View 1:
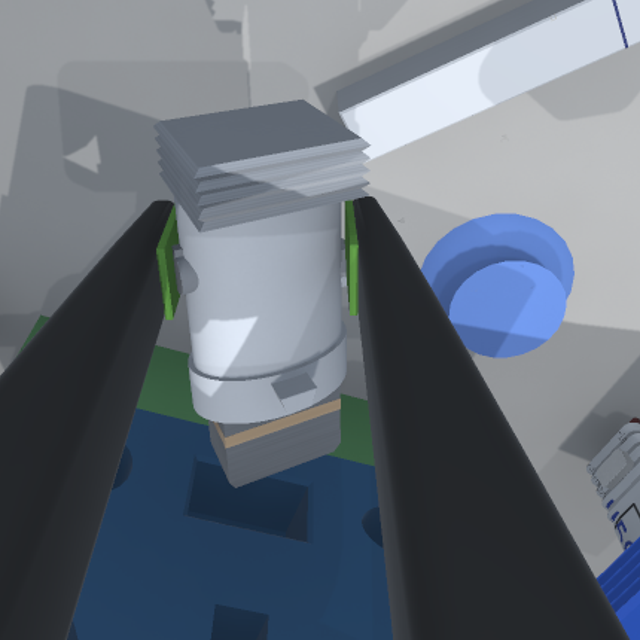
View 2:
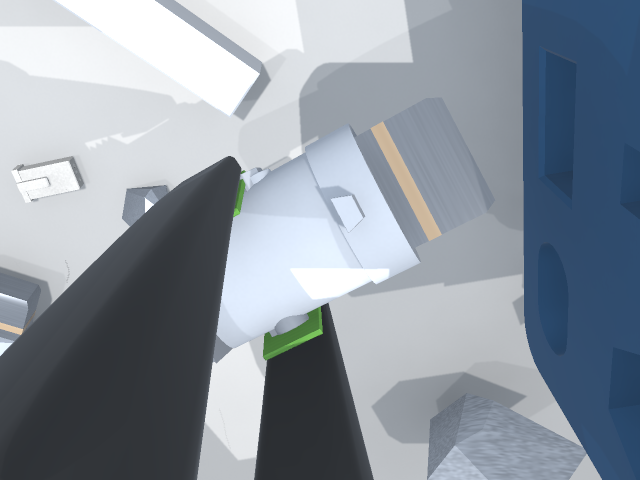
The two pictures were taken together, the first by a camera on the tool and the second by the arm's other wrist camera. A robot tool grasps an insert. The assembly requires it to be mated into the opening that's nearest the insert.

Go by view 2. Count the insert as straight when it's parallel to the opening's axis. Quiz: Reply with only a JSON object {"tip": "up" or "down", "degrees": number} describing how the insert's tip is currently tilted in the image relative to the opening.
{"tip": "up", "degrees": 19}
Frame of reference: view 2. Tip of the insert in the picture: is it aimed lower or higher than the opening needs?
higher
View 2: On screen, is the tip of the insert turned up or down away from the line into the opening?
up
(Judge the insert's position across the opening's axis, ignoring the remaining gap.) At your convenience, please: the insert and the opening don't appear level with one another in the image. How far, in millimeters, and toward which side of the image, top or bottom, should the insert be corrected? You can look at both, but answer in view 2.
Toward the top, 2 mm
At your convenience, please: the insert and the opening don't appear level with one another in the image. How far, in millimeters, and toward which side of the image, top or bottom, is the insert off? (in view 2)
Toward the bottom, 2 mm
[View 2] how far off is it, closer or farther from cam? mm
closer, 3 mm
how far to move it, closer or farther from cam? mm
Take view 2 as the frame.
farther, 3 mm
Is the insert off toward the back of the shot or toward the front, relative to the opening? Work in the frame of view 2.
Toward the front
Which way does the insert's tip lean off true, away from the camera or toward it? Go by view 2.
Toward
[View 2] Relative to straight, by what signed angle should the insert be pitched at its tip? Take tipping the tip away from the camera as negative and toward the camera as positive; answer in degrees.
-8°
